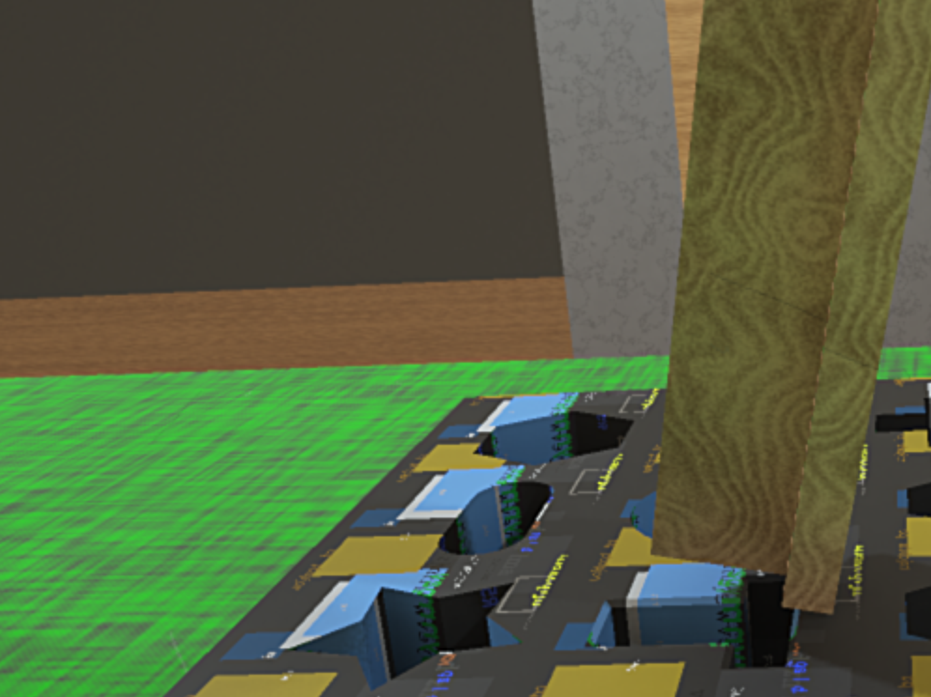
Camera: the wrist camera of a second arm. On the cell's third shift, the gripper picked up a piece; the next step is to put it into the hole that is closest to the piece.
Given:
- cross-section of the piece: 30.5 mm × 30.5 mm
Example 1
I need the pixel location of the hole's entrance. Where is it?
[696, 619]

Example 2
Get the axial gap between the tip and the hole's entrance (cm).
0.8 cm

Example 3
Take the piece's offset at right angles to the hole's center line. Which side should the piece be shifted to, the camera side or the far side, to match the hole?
The camera side, 12 mm.

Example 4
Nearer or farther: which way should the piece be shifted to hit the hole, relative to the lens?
Nearer

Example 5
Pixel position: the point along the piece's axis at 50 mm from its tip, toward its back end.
[784, 276]

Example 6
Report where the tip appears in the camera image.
[747, 542]

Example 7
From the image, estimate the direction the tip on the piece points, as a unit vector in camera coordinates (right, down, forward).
[-0.13, 0.86, 0.50]

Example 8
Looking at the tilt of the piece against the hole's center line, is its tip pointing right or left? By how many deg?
left, 10 deg

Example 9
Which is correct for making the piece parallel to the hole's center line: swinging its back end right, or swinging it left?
left

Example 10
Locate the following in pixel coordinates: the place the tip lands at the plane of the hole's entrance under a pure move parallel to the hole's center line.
[750, 583]

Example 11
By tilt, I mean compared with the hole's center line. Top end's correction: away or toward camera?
away

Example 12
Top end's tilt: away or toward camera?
toward

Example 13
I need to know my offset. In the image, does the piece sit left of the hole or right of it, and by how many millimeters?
Right of it, 9 mm

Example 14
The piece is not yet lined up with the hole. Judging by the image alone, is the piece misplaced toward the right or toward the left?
Toward the right
